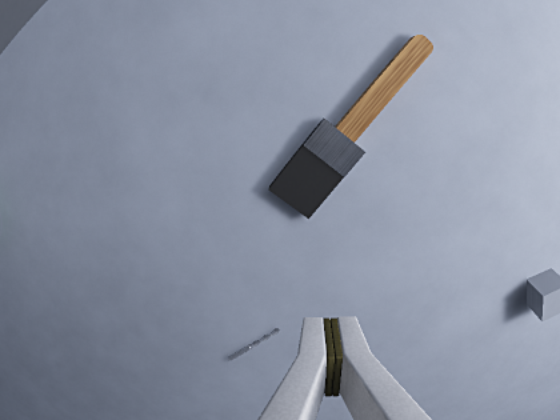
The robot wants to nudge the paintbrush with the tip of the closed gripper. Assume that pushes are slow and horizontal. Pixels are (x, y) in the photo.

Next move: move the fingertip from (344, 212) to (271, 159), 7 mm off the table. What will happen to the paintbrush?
It slides, and turns clockwise by about 35° (seen from above).
